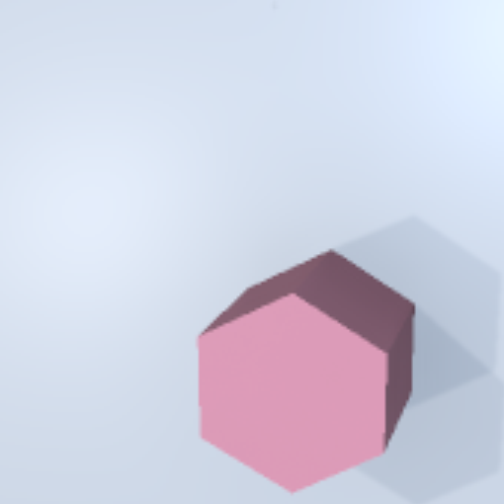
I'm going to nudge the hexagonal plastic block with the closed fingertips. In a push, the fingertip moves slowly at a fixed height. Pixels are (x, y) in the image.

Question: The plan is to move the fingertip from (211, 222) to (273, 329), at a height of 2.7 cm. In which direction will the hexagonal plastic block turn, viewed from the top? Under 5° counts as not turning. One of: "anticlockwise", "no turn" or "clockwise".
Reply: no turn
